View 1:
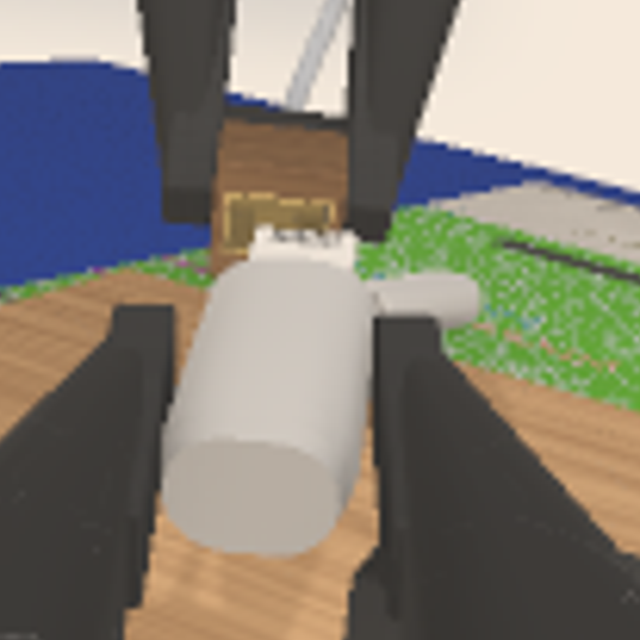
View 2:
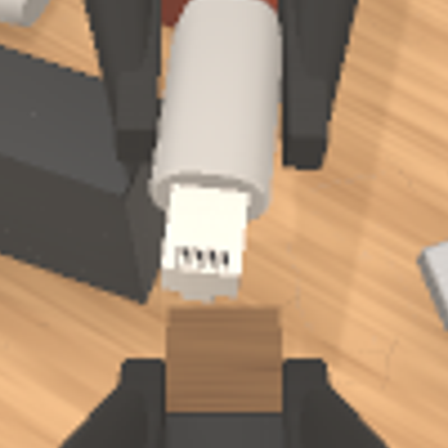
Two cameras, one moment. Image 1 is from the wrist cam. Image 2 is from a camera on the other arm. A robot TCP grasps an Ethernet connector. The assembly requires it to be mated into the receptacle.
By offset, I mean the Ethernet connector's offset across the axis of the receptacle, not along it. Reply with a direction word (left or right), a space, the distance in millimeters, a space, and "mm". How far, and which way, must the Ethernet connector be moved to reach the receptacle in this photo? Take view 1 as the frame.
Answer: left 3.6 mm
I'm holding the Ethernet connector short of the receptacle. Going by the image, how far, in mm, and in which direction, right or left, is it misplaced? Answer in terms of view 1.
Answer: 3.6 mm, right
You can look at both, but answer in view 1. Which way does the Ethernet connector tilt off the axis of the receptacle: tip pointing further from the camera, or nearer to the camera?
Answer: Nearer
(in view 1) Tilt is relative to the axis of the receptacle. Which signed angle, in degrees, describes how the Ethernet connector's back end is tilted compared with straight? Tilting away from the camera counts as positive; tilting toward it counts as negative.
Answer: +2.6°
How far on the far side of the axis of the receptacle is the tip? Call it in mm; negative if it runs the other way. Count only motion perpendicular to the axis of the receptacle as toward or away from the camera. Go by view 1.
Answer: 0.5
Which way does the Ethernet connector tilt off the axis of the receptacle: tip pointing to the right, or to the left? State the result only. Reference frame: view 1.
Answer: Right
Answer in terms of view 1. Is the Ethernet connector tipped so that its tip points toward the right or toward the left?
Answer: Its tip points toward the right.
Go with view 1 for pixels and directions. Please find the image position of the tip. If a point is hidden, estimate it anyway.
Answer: (306, 255)
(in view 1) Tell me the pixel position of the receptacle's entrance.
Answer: (276, 227)
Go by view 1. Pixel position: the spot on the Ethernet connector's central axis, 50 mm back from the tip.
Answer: (252, 488)
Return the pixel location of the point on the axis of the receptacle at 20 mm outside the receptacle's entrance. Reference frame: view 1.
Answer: (273, 294)
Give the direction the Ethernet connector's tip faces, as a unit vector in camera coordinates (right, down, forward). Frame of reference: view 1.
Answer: [0.12, -0.46, 0.88]
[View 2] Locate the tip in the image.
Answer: (199, 282)
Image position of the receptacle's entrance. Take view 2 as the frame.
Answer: (223, 328)
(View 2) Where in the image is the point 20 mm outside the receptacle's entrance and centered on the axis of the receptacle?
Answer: (223, 210)
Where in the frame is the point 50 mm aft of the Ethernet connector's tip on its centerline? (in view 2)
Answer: (229, 27)
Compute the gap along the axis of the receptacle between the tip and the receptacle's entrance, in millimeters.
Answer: 7.6 mm
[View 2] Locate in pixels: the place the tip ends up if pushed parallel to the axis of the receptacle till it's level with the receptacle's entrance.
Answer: (199, 329)
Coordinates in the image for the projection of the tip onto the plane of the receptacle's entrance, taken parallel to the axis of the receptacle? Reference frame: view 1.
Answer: (306, 232)
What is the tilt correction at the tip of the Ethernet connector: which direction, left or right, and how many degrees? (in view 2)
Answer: Right, 5.3°
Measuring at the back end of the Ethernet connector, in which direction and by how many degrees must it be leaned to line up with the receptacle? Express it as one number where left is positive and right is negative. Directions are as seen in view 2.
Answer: +5.3°
